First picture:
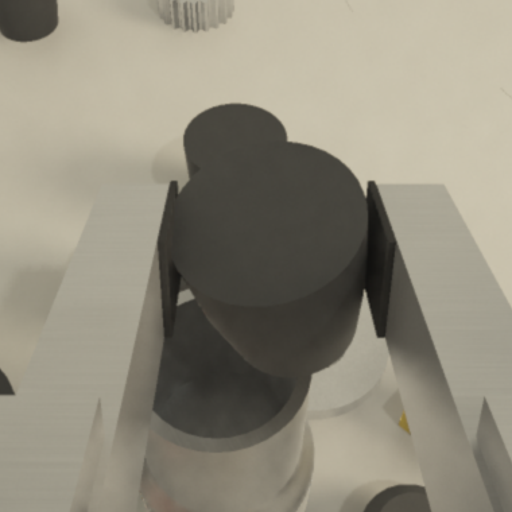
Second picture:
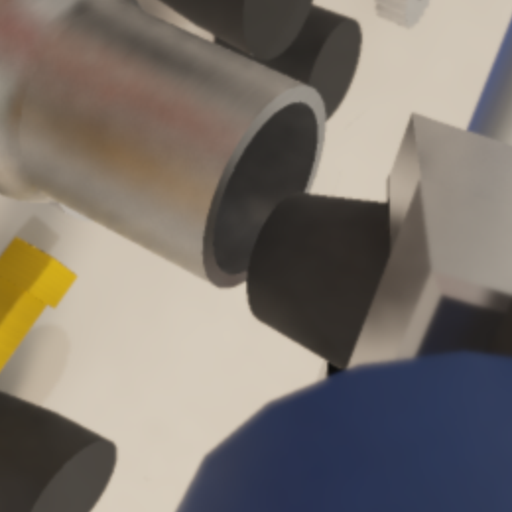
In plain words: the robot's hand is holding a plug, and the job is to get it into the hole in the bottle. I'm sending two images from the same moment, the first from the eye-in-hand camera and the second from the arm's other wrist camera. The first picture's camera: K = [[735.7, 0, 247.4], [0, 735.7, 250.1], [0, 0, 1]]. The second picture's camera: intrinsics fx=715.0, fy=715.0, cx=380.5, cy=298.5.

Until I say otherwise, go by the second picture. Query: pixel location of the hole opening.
(269, 191)
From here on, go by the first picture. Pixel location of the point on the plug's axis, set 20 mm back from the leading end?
(279, 269)
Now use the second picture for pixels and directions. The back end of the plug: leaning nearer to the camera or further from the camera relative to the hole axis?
Nearer
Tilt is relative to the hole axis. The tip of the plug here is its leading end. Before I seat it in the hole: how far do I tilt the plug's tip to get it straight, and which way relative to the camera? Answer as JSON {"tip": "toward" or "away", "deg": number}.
{"tip": "toward", "deg": 8}
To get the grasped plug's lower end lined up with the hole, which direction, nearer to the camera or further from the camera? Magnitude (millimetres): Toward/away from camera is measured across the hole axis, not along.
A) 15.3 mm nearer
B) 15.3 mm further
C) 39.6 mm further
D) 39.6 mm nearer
A
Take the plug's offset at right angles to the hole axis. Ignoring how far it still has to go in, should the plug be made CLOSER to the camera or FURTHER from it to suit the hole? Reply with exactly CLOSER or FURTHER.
CLOSER
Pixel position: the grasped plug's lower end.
(285, 258)
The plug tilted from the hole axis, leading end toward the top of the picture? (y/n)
No
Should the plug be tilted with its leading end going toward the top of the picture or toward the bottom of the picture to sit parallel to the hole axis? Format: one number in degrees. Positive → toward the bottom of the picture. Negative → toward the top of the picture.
-8
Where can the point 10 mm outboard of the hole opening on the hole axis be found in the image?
(316, 214)
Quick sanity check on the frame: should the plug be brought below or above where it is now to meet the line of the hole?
Above
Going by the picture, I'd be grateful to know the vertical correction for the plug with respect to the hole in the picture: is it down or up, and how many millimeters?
Up, 10.2 mm
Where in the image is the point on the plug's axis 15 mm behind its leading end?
(350, 280)
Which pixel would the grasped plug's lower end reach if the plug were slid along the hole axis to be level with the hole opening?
(272, 251)
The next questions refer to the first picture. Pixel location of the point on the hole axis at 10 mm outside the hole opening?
(216, 338)
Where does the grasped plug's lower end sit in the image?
(293, 318)
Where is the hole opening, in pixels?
(218, 361)
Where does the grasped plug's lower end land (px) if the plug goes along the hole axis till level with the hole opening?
(292, 326)
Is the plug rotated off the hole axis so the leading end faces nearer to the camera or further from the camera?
Further
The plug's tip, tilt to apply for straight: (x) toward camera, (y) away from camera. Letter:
x
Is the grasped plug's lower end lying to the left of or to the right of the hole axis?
Right
